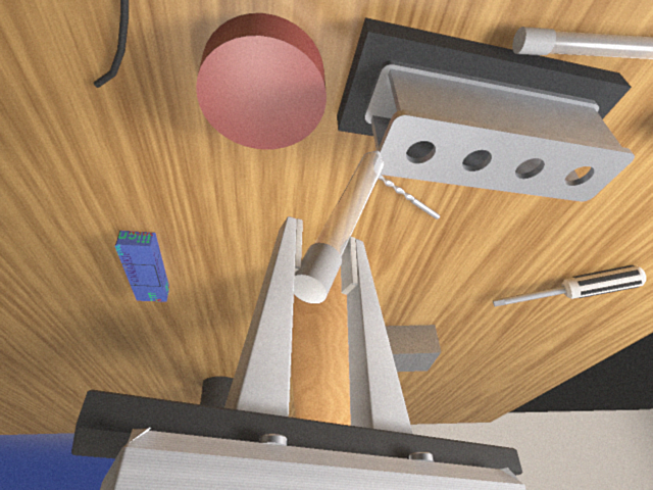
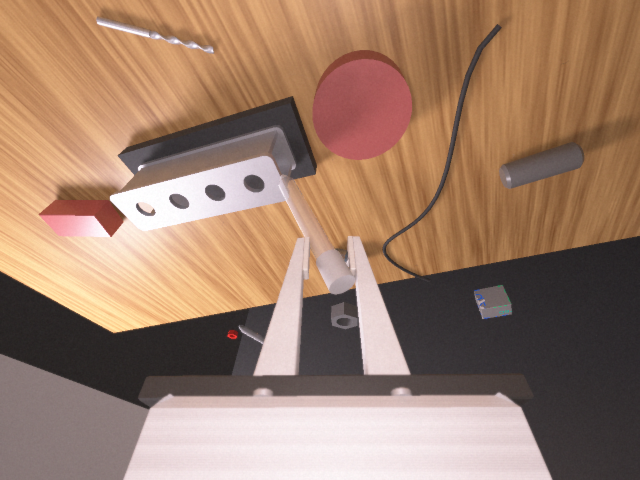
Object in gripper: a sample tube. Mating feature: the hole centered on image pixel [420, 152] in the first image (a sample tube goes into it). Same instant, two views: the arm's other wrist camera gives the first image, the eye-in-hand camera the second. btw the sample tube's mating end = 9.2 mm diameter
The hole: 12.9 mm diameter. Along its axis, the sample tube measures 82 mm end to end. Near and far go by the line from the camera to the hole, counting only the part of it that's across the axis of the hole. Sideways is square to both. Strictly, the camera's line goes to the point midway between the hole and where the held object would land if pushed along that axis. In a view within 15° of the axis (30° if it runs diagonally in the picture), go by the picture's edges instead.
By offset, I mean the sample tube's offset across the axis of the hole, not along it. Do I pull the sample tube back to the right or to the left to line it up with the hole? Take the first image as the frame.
right
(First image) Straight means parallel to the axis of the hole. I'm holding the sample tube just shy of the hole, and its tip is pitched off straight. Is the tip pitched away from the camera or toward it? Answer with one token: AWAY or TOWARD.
AWAY
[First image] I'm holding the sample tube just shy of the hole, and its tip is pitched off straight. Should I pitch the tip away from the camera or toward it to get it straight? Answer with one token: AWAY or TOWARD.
TOWARD
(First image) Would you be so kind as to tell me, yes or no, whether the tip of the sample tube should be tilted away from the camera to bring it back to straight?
No
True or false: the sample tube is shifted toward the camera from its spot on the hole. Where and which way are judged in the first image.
True
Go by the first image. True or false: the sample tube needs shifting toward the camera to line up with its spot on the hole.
False
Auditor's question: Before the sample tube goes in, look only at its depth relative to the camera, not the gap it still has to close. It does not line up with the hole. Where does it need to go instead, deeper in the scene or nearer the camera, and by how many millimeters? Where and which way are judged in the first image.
Deeper in the scene, 9 mm
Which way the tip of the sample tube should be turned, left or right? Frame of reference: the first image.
It should be turned to the left.
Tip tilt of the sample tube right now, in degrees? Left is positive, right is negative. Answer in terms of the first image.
-16.8°
